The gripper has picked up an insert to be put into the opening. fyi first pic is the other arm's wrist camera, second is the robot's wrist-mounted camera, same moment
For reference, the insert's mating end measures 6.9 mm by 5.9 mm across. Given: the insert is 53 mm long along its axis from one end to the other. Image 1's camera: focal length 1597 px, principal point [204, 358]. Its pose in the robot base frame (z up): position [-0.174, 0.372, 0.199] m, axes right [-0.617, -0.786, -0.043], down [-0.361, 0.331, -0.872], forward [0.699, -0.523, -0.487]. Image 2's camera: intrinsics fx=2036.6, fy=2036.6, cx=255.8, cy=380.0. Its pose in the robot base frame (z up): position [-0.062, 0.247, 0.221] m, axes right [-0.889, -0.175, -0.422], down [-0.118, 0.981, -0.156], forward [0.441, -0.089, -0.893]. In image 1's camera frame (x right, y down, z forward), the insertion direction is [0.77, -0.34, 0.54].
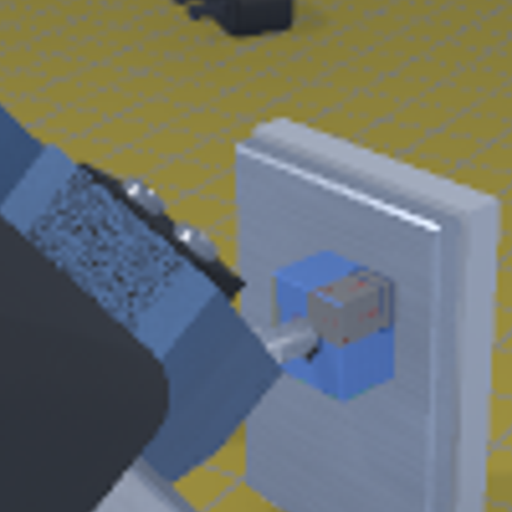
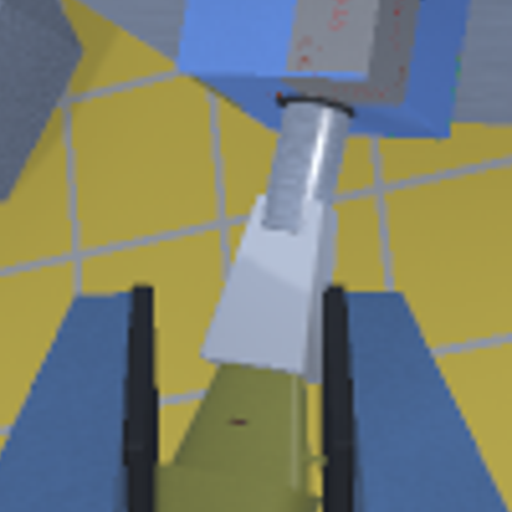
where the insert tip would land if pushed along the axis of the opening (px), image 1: [310, 331]

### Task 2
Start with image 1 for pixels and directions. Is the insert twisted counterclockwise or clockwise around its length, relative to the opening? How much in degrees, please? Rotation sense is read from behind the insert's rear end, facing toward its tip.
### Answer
Can't tell exactly from this view: probably between 14° clockwise and 17° counterclockwise. I'd look again from closer, or from another side.
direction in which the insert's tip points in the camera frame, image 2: [0.21, -0.97, 0.11]
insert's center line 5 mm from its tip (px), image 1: [284, 340]

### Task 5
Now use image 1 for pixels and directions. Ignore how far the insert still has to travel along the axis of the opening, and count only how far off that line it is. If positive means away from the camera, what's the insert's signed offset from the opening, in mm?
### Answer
-2.0 mm
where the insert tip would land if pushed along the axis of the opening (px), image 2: [319, 102]
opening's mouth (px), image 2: [315, 107]
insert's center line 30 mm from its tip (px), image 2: [245, 447]
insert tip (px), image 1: [306, 332]
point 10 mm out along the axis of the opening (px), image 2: [298, 217]

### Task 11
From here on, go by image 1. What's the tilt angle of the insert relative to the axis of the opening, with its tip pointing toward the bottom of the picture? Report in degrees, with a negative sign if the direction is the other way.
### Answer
+3
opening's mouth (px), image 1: [306, 337]
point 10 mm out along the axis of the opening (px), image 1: [264, 356]
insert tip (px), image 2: [317, 112]
